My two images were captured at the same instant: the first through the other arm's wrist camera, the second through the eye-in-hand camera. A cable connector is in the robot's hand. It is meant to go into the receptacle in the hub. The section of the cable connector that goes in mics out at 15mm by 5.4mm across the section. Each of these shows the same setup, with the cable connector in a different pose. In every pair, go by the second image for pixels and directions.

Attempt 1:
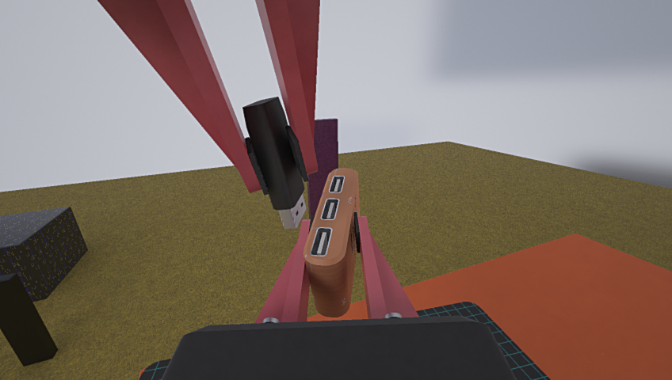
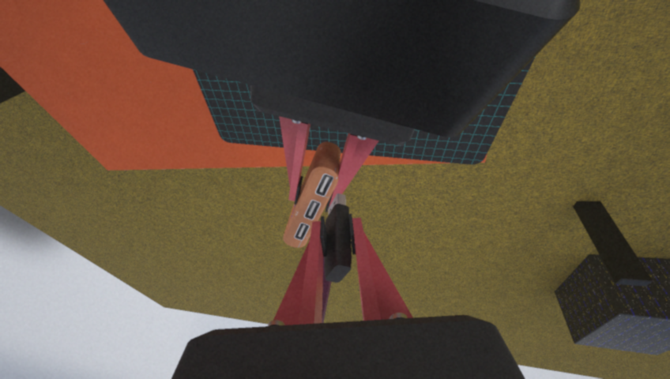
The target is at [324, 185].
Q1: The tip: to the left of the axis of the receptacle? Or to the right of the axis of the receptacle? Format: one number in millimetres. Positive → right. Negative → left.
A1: 8.9
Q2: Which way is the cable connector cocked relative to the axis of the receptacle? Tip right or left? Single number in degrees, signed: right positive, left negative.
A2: -4.8
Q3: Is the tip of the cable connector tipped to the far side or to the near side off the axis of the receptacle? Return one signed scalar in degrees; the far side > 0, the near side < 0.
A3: -9.8
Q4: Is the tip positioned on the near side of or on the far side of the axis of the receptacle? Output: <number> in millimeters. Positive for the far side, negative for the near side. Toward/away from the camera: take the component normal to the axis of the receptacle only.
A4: 2.5
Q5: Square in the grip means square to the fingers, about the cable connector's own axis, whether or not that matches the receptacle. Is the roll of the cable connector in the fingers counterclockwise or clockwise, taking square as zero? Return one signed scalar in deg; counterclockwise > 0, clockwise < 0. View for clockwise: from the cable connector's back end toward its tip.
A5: -27.6
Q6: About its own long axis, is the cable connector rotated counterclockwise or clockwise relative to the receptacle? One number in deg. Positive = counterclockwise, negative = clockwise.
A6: 0.5
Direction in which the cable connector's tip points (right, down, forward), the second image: [0.02, -0.70, 0.72]

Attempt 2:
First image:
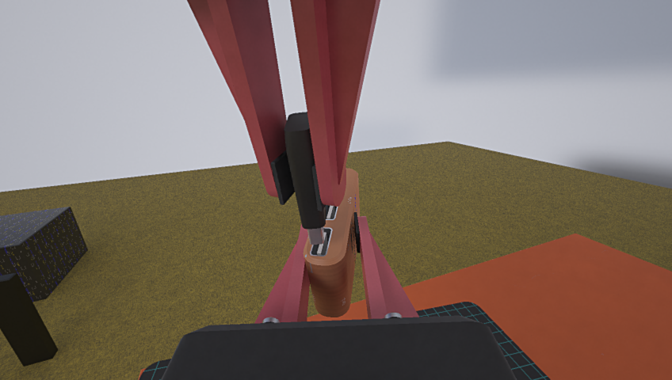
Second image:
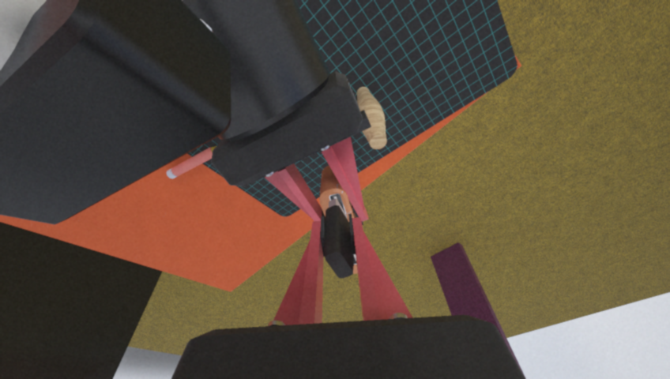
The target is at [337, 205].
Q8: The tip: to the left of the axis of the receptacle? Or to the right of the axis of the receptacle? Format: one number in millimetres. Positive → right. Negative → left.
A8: 0.1
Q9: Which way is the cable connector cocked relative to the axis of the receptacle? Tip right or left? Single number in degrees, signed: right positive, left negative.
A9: 0.0
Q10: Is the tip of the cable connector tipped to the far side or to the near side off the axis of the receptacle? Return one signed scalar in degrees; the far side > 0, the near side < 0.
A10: 0.0
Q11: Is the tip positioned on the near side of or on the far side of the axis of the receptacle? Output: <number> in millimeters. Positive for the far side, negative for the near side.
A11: -2.0
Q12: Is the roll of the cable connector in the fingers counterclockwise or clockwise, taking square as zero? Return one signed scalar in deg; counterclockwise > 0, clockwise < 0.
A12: 21.9
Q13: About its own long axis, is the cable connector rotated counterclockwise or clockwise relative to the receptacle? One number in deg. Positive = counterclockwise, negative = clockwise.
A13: 11.2
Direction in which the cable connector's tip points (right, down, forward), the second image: [0.02, -0.48, 0.87]

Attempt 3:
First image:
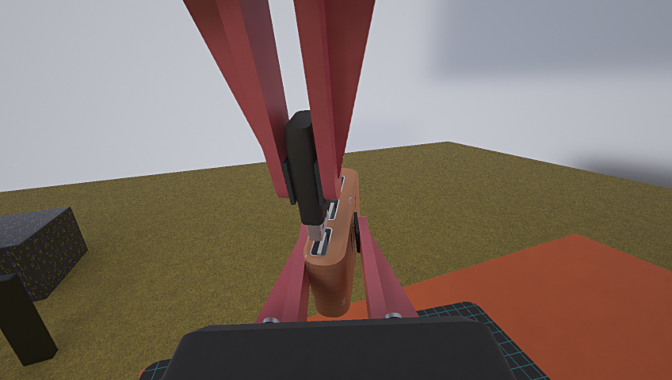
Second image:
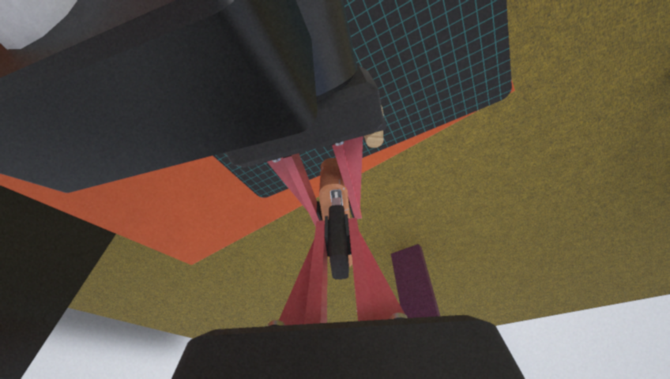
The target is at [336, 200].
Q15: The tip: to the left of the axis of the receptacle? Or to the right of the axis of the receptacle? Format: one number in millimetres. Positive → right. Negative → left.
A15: 0.1
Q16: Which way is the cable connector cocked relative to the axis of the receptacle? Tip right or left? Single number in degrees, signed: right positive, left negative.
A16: 0.0
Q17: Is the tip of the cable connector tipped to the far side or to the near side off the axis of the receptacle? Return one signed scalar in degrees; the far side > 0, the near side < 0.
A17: 0.0
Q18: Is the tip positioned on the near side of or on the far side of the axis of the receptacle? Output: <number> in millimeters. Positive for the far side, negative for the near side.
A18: 0.0
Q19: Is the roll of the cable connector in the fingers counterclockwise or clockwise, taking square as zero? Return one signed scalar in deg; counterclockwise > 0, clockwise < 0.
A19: 0.0
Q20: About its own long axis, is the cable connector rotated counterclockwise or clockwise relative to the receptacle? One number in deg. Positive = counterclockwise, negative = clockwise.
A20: 0.0
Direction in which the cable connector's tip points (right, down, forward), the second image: [0.01, -0.53, 0.85]

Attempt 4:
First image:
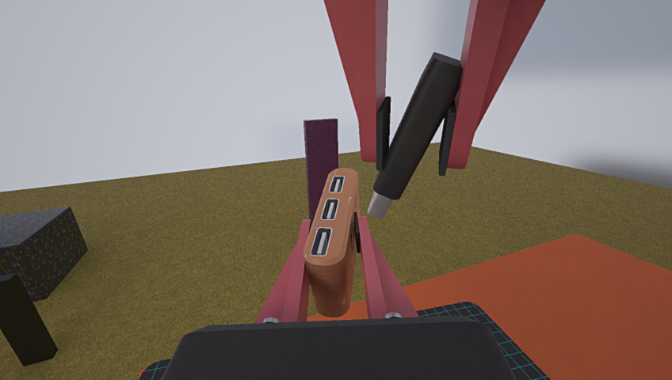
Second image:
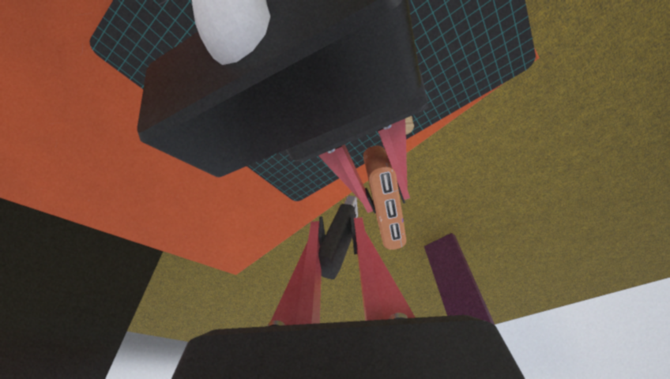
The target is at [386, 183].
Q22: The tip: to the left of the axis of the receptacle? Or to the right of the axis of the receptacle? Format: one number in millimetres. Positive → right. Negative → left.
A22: -23.4
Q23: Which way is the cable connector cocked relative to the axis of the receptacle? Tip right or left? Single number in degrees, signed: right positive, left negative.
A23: 20.3
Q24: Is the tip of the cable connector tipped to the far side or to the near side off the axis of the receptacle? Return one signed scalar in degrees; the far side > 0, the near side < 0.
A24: -0.7
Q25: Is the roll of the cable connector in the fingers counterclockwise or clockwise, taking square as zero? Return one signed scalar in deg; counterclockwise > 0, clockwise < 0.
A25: 0.8
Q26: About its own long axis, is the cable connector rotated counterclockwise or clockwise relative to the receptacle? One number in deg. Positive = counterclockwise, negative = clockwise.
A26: -8.8
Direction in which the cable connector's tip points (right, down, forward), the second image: [0.34, -0.58, 0.74]
